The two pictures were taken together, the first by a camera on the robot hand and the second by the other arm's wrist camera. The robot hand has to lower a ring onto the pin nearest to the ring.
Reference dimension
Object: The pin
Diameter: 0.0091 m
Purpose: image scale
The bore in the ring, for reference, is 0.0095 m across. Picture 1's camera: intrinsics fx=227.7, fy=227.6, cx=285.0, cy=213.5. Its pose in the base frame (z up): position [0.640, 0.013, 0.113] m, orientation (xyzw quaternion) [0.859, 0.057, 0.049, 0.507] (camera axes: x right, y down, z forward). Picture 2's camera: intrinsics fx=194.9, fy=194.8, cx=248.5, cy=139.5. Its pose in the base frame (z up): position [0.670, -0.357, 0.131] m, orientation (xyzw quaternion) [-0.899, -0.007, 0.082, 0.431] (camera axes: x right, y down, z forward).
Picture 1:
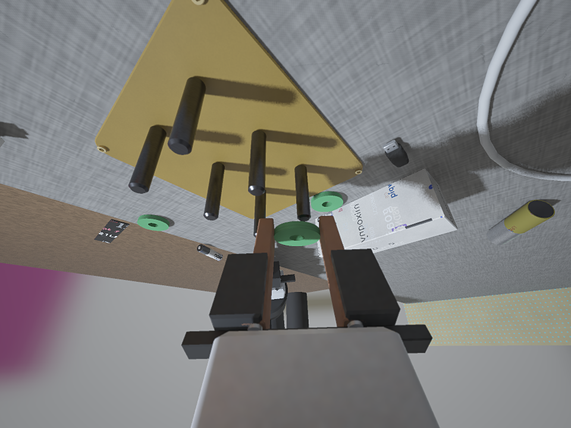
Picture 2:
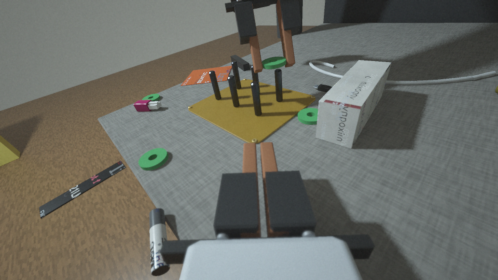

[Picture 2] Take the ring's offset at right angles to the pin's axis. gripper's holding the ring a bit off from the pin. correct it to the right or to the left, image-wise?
to the right
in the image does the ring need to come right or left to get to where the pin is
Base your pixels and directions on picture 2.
right
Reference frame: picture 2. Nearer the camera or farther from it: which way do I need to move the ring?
Farther from it.
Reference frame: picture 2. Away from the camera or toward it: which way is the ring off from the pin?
toward
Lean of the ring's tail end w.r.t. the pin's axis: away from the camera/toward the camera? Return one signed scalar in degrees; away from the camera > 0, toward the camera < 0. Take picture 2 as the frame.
-1
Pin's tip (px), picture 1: [304, 219]
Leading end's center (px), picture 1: [296, 231]
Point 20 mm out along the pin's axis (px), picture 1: [306, 248]
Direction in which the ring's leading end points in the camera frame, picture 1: [0.01, -0.88, 0.48]
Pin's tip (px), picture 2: [277, 69]
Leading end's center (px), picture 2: [273, 64]
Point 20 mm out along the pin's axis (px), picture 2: [277, 52]
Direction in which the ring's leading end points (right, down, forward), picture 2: [0.18, 0.77, 0.62]
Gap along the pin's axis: 7 mm
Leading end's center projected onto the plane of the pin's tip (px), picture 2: [274, 70]
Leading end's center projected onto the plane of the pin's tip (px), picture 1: [296, 220]
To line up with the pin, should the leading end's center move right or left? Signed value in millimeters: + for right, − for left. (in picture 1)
5
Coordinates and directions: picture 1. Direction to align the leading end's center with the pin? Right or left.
Right
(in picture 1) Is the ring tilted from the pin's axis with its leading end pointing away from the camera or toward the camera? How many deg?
0 degrees
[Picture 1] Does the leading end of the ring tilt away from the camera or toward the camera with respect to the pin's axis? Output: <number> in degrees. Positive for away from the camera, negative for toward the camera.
0
